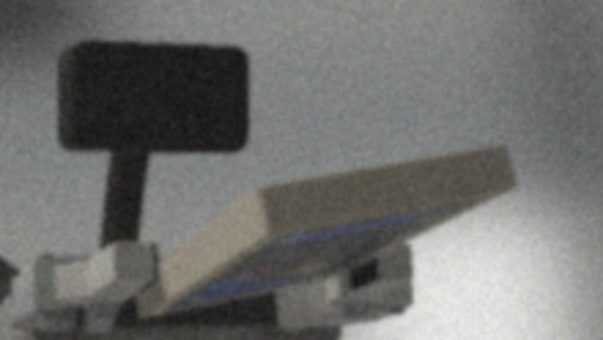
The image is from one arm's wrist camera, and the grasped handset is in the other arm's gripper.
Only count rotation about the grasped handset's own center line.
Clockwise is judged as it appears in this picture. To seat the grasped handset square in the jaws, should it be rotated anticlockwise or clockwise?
Clockwise

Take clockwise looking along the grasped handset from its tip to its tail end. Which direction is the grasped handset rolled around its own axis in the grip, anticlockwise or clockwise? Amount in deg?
Anticlockwise, 11°
